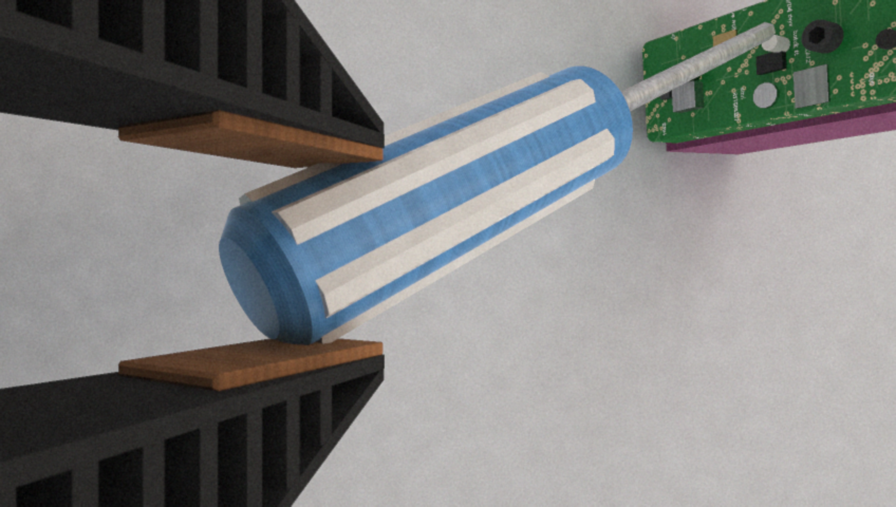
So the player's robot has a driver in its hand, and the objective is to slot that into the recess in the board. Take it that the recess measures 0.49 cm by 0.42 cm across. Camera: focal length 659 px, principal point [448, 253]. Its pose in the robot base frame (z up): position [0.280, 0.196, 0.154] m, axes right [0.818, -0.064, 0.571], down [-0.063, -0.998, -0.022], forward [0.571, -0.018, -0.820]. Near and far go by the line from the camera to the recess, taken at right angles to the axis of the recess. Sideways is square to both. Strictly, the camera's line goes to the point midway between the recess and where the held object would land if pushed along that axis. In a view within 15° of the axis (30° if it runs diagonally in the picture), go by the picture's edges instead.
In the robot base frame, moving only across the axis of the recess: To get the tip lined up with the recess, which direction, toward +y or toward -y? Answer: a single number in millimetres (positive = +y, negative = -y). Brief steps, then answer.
Move toward the bottom of the picture ≈ -1.8 mm, along [0.00, -0.88, -0.48]
Move away from the viewer ≈ 1.7 mm, along [0.00, 0.48, -0.88]
y: -1.8 × -0.88 + 1.7 × 0.48 = 2.4 mm
So: 2.4

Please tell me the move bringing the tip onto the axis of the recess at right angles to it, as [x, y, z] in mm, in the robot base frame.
[0.0, 2.4, -0.7]

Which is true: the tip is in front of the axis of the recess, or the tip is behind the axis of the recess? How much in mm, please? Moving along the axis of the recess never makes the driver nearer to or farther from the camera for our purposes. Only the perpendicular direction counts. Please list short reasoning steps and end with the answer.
Tip at [767, 30], recess at [816, 35]
Gap along the axis ≈ 26.1 mm
Pushed straight in, it lands at [819, 43]
Its miss has a component of 6.2 px toward the viewer
Scale that way ≈ 3.53 px/mm
Offset = 6.2 / 3.53 = 1.8 mm
So: In front, 1.8 mm

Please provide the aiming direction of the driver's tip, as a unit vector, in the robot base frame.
[0.93, 0.36, 0.00]

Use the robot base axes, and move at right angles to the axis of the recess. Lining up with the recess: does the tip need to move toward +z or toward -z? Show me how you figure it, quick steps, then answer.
Move toward the bottom of the picture ≈ -1.8 mm, along [0.00, -0.88, -0.48]
Move away from the viewer ≈ 1.7 mm, along [0.00, 0.48, -0.88]
z: -1.8 × -0.48 + 1.7 × -0.88 = -0.6 mm
So: -z

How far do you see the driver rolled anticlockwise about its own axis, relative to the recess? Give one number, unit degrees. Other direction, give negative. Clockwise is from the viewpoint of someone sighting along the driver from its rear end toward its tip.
0

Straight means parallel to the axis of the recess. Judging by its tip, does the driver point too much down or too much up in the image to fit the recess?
up

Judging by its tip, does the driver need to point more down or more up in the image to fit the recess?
down

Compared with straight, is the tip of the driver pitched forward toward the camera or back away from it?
The tip is pitched back away from the camera.

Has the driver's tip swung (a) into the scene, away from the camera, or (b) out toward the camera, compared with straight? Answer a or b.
a
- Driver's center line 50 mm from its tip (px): [651, 88]
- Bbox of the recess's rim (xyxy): [808, 26, 824, 43]
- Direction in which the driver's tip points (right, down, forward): [0.74, -0.42, 0.53]
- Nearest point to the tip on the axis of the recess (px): [764, 22]
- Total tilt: 21 degrees
